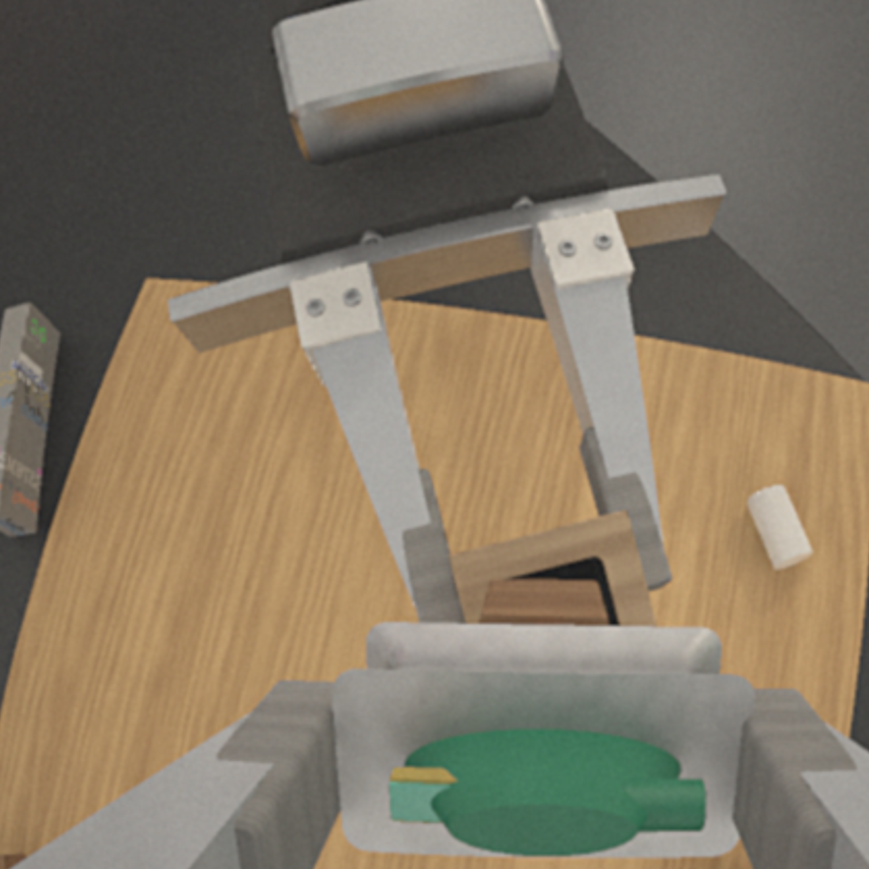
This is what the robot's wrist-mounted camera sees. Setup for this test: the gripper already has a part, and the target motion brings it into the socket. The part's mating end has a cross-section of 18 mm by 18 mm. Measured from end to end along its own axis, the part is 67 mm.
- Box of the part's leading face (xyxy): [491, 580, 595, 680]
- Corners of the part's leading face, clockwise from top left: [491, 580], [595, 582], [592, 680], [491, 678]
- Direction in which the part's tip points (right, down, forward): [-0.01, -0.22, 0.98]
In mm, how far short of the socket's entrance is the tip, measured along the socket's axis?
Unclear when looking along the axis: probably 3 to 18 mm. A look from the side would help.
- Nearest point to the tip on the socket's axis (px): [566, 623]
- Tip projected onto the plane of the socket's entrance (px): [539, 629]
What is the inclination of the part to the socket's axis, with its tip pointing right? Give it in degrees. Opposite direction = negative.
5
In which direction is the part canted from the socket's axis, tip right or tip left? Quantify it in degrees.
5° right
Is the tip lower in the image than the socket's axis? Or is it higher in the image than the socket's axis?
Lower
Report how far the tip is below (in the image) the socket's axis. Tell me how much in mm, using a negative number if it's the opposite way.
1
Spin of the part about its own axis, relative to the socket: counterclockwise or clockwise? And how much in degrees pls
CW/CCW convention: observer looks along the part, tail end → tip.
15° clockwise
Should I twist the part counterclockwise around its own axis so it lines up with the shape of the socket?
Yes
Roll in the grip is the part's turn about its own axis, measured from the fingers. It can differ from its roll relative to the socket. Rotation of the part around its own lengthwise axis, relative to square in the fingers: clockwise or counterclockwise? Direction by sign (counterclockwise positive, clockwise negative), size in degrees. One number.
0
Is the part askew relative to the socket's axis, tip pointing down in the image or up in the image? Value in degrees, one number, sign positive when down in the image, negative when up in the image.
-13
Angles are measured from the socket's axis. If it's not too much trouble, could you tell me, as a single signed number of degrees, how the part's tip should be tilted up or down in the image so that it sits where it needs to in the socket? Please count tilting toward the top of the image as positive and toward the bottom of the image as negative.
-13°
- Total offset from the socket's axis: 4 mm
